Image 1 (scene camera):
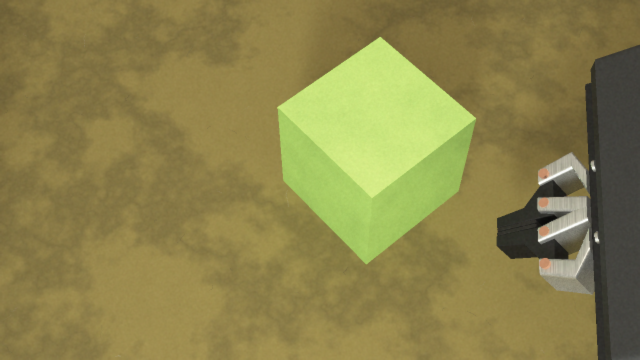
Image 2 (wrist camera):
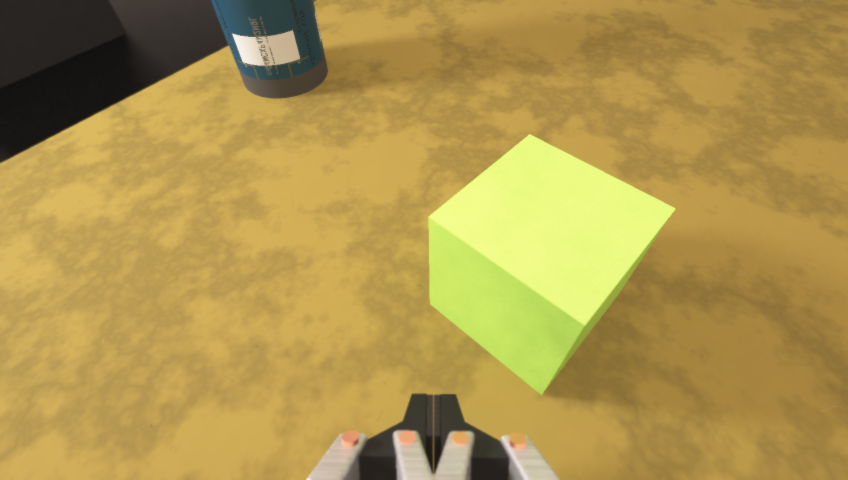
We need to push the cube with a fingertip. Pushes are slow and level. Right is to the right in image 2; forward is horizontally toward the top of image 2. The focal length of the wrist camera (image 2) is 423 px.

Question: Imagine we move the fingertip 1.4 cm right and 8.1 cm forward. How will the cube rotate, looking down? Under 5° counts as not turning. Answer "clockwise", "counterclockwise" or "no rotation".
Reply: clockwise

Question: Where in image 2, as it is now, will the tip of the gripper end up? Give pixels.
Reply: (463, 220)

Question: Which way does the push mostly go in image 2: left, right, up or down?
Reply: up

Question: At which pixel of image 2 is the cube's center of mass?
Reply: (535, 262)

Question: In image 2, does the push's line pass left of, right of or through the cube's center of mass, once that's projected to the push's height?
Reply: Left of it

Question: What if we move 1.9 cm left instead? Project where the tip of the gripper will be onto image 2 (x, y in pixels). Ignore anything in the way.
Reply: (374, 412)

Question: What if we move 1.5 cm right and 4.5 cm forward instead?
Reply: (471, 292)

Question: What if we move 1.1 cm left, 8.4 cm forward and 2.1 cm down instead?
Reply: (408, 245)

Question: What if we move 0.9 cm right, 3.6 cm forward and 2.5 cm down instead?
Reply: (453, 340)
